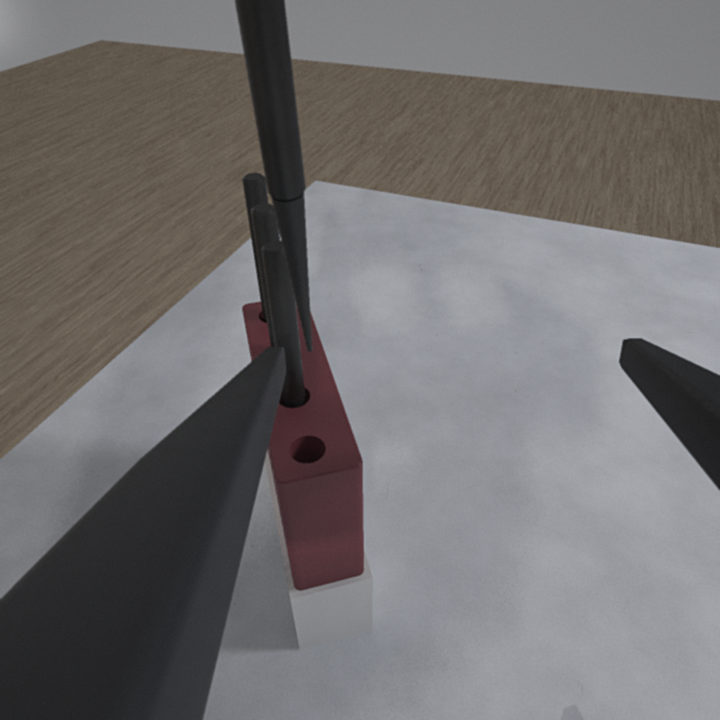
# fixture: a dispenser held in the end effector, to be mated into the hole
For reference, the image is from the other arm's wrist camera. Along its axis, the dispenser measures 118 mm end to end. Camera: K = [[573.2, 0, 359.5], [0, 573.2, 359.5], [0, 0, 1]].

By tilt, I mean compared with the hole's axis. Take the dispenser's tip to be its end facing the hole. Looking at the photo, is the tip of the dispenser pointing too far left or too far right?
It's pointing too far right.
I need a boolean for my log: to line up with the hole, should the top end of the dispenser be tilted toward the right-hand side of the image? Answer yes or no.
yes
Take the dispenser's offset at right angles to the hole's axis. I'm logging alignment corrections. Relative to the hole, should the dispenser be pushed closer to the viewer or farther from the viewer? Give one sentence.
It should be pushed closer to the viewer.
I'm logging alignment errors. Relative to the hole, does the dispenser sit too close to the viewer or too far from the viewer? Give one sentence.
It sits too far from the viewer.
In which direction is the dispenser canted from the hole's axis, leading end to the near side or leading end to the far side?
Far side
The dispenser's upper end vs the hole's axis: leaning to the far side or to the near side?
Near side
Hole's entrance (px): x=307, y=449
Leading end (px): x=309, y=350
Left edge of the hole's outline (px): x=289, y=451
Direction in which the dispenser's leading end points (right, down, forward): [0.03, 0.64, 0.77]
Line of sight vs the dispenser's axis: 41.2 deg
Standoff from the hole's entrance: 41.3 mm
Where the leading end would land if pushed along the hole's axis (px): x=318, y=441
